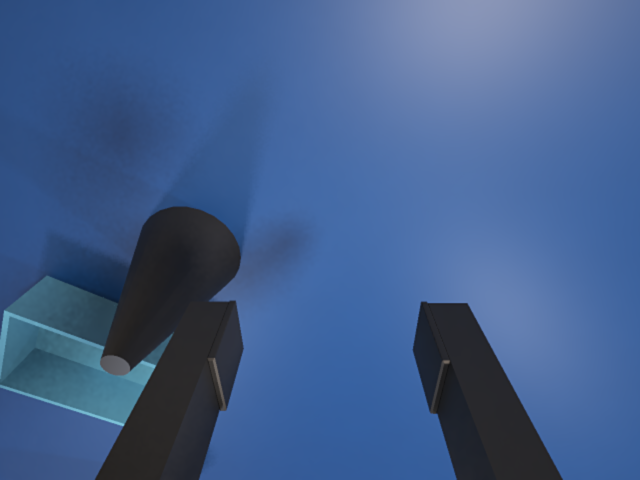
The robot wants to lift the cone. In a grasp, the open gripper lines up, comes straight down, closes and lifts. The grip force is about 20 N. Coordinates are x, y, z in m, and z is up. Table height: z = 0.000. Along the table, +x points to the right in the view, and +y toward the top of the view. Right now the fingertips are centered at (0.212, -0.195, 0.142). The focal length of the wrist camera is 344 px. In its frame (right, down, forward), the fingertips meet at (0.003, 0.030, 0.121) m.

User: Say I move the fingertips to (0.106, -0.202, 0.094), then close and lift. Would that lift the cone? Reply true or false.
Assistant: false

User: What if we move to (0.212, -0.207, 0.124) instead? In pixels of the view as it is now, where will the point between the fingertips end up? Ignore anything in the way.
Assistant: (327, 317)

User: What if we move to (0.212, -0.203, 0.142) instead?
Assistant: (327, 342)
